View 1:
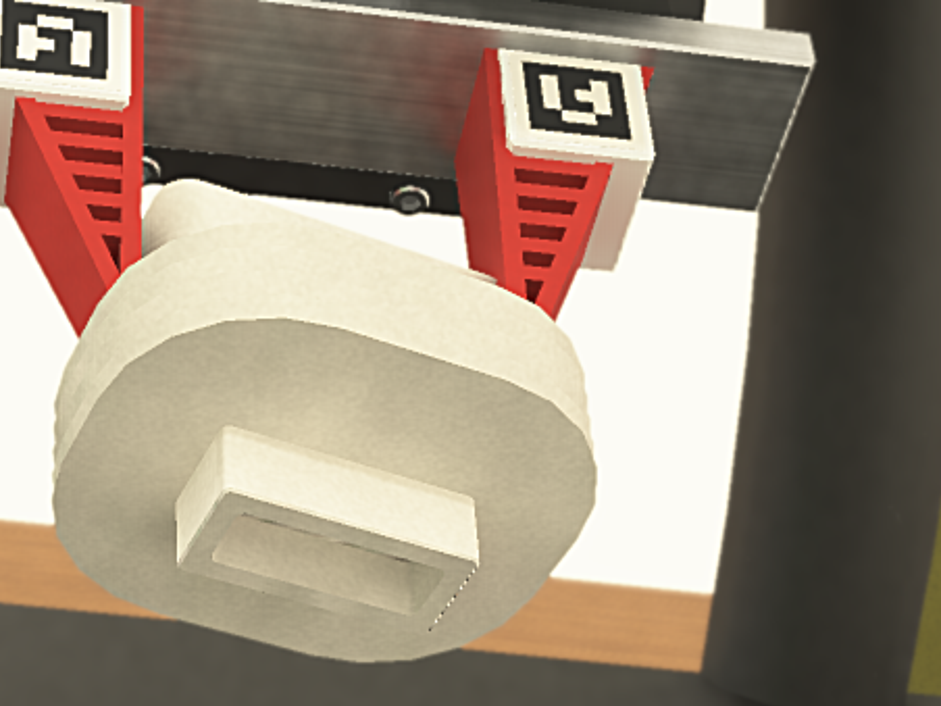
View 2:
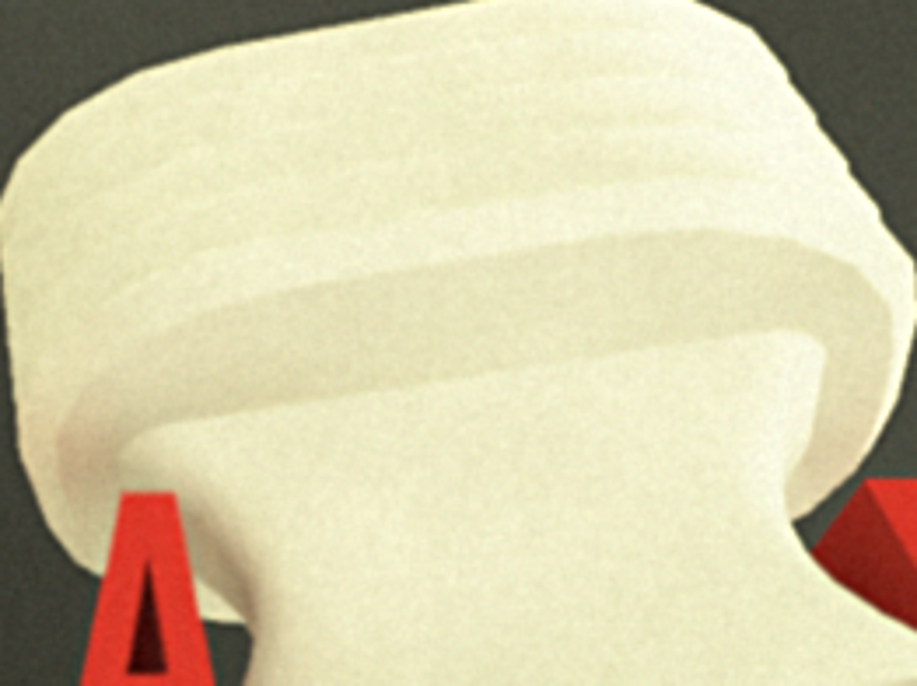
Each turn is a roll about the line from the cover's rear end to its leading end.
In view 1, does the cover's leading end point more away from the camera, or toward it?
Toward
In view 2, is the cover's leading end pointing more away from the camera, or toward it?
Away
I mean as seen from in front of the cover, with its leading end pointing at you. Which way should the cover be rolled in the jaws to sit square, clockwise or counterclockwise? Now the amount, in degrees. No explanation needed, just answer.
15° counterclockwise
